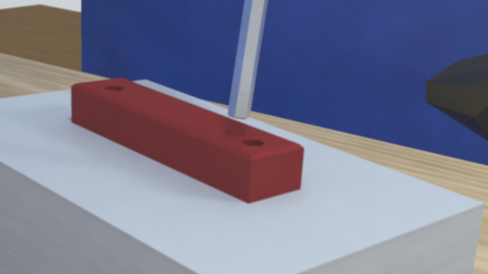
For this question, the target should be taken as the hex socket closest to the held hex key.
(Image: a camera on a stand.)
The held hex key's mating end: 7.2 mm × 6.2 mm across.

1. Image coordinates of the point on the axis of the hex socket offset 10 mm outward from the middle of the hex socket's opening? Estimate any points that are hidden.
(254, 111)
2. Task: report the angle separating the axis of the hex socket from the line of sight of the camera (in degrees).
73
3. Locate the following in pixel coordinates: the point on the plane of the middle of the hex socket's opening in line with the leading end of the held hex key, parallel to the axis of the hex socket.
(237, 136)
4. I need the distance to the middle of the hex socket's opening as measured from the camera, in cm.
26.9 cm
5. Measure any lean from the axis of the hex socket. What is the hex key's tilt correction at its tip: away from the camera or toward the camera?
The tip needs 6° away from the camera.
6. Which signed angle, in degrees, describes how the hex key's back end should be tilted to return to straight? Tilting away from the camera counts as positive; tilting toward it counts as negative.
-6°
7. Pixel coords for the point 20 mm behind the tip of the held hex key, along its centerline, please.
(248, 54)
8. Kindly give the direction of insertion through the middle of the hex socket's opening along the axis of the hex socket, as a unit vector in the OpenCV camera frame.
[-0.08, 0.93, 0.36]
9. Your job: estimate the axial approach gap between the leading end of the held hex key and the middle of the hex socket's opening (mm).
6.3
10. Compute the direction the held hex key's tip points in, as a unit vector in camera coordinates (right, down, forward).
[-0.17, 0.95, 0.26]
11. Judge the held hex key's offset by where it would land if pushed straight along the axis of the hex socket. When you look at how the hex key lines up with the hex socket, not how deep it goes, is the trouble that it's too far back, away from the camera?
Yes
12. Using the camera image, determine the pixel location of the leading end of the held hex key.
(238, 117)
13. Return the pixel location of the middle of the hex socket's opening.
(252, 142)
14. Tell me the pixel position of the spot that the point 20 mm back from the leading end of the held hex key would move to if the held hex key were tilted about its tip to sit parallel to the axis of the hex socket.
(242, 54)
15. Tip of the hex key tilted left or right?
Left
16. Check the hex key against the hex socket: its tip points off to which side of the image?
Left
